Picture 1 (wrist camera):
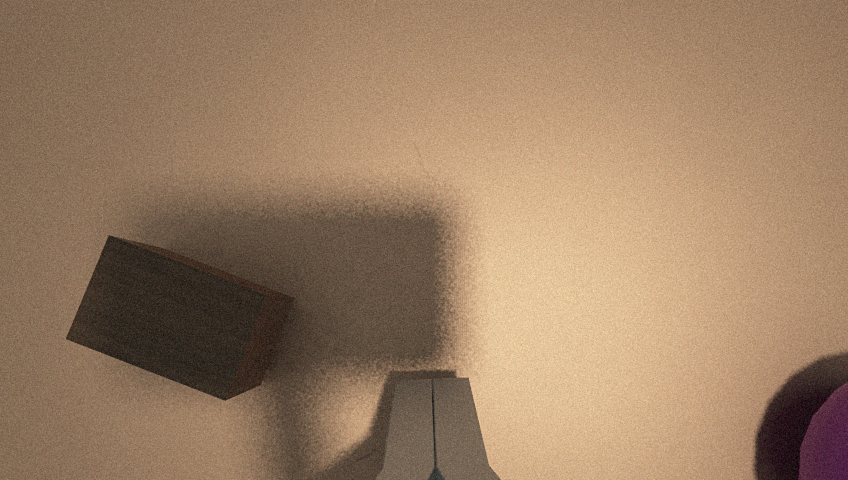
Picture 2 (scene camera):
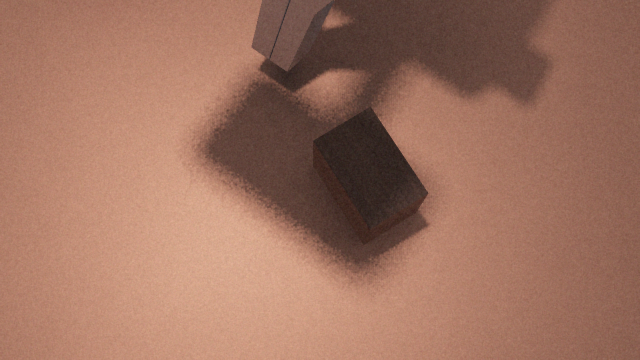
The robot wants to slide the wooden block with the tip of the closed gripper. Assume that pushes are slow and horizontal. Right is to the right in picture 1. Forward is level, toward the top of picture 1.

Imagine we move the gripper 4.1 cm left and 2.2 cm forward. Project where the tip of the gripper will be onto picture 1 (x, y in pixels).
(258, 314)

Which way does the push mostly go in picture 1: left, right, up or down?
left

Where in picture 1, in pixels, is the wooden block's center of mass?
(191, 316)

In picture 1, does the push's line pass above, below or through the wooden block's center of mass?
Above it

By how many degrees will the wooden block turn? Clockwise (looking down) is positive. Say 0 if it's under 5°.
-16

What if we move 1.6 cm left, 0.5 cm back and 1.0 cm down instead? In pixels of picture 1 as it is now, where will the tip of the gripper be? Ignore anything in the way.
(366, 423)

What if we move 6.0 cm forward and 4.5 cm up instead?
(433, 103)

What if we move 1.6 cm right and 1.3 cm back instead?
(501, 465)
